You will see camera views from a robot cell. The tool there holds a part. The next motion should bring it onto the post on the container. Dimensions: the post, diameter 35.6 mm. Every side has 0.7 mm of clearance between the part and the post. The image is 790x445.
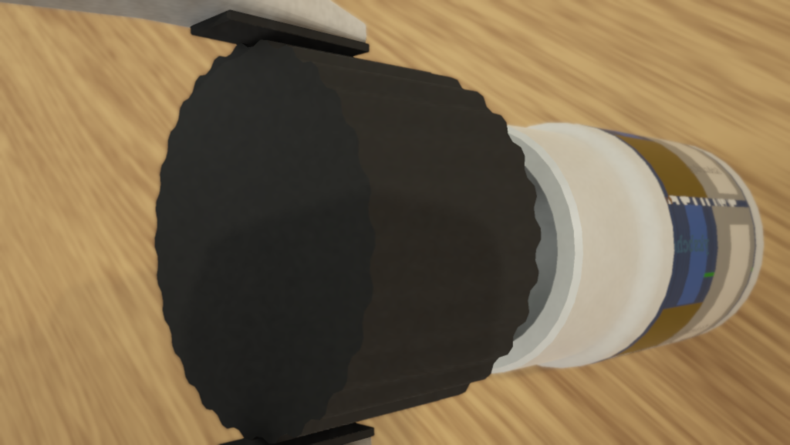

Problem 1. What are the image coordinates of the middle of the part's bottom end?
x=405, y=236
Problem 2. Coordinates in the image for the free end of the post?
x=469, y=247
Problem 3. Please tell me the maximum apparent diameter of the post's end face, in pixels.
243
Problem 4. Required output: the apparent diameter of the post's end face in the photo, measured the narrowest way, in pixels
188
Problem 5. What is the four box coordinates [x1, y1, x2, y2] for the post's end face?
[385, 127, 574, 368]
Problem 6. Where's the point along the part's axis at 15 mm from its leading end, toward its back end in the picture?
x=311, y=239
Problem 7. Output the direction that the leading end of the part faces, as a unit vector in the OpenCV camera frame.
[0.72, -0.01, 0.69]
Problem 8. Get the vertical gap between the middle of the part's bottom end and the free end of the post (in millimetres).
13.0
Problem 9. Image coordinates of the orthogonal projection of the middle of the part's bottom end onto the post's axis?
x=404, y=249
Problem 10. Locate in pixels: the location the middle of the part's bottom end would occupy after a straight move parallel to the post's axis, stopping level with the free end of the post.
x=469, y=235
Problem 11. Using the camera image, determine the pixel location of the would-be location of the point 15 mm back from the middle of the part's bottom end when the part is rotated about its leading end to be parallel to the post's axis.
x=313, y=238
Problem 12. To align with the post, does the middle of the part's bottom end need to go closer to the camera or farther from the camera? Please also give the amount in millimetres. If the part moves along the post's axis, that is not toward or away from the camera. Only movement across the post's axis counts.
0.2 mm farther
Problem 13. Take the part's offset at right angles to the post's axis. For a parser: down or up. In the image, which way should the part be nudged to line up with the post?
down
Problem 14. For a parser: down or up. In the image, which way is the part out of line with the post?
up
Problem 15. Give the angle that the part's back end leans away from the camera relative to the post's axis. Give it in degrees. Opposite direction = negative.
1
